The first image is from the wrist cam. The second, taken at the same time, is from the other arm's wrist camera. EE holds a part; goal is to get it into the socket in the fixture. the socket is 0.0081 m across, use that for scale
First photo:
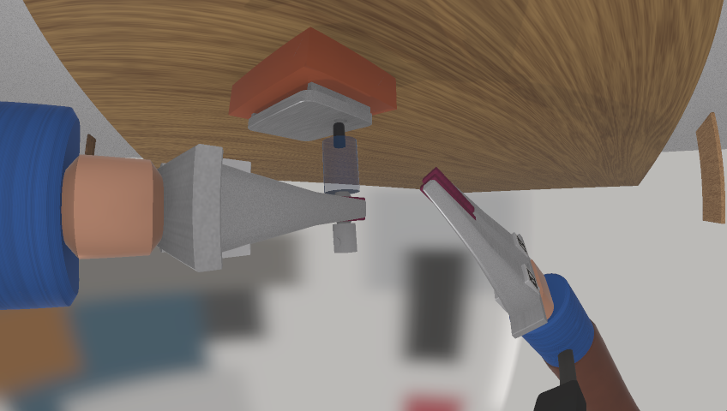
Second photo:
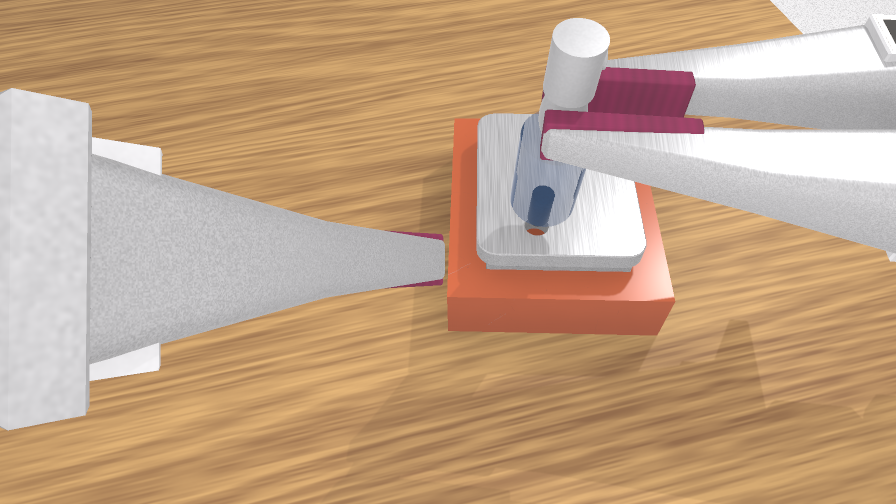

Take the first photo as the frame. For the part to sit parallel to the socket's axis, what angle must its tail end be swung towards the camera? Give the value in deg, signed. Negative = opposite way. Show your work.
If it were straight, the part would be seen about 72° from end-on
It's seen about 67° from end-on
Its tail end leans 72 - 67 = 5° nearer to the camera, so its leading end points further from the camera
Answer: -5
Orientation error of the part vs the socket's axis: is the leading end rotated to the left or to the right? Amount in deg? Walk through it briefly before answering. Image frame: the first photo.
Leading end at (338, 124)
50 mm back along its center line: (342, 206)
If it were straight, that would be at (337, 207)
The difference has a component of 5.2 px to the right
At about 1.74 px/mm, that's 5.2 / 1.74 = 3.0 mm
Its tail end leans asin(3.0 / 50) = 3° that way, so its leading end points to the left
Answer: Left, 3 degrees
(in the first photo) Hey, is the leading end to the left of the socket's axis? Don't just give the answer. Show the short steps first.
Leading end at (338, 124), socket at (340, 120)
Gap along the axis ≈ 1.9 mm
Pushed straight in, it lands at (338, 121)
Its miss has a component of 1.7 px to the left
Scale that way ≈ 1.66 px/mm
Offset = 1.7 / 1.66 = 1.0 mm
Answer: Yes
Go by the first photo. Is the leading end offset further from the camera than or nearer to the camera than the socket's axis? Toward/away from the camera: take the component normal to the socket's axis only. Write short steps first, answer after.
The first photo: leading end at (338, 124), socket at (340, 120)
The second photo: leading end at (537, 219), socket at (536, 226)
Let g be the gap along the axis, d the offset away from the first photo's camera, and s the offset to the right in the first photo
s ≈ -1.0 mm
In the first photo it looks 2.1 mm out along the axis: 0.95 g + 0.32 d = 2.1
In the second photo it looks -0.1 mm across the axis (right is positive): -0.82 d - 0.57 s = -0.1
Solving: g = 1.9 mm, d = 0.8 mm
Answer: Further
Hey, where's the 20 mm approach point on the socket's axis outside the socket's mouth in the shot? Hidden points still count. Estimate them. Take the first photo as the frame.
(339, 152)
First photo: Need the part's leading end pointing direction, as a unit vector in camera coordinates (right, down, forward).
[-0.07, -0.99, 0.10]
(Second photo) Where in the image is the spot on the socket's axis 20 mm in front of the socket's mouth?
(543, 185)
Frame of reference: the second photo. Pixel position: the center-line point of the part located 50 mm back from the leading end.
(562, 115)
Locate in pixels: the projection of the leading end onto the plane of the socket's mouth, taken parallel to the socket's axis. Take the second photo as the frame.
(536, 223)
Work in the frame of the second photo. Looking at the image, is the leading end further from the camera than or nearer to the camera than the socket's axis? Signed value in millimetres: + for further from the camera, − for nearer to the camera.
1.3
